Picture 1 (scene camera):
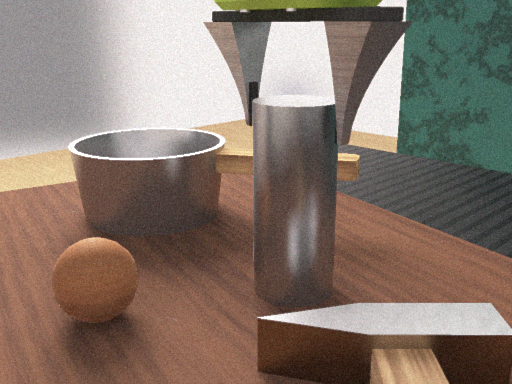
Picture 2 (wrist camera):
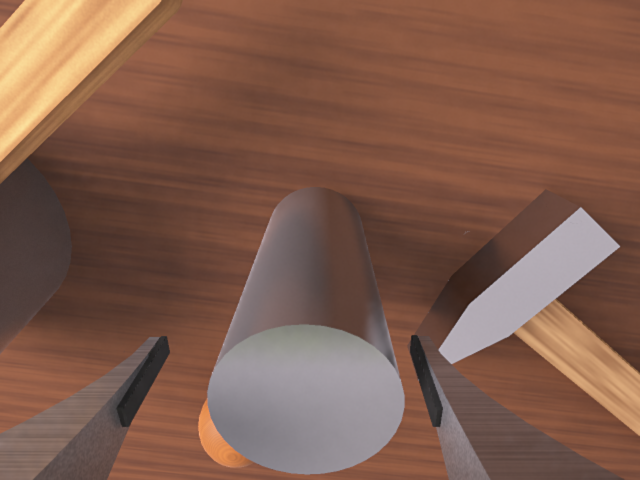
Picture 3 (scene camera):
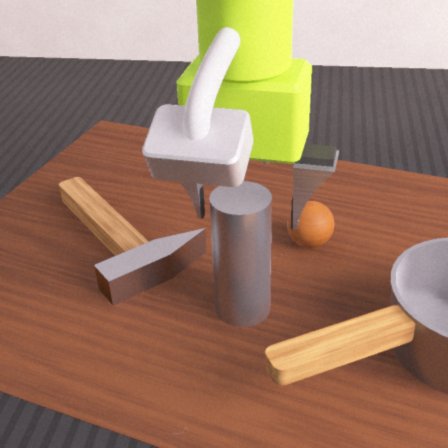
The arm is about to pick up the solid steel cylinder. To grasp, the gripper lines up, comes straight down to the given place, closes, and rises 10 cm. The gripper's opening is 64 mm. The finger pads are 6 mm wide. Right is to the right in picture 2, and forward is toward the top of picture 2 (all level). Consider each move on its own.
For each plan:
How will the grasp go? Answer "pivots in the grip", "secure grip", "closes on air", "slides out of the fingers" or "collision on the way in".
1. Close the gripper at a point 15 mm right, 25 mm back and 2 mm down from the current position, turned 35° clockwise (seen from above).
collision on the way in
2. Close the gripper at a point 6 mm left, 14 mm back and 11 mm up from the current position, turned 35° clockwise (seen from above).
slides out of the fingers
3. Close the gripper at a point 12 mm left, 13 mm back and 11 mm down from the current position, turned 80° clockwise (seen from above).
slides out of the fingers
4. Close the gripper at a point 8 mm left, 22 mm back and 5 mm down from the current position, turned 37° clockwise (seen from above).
slides out of the fingers
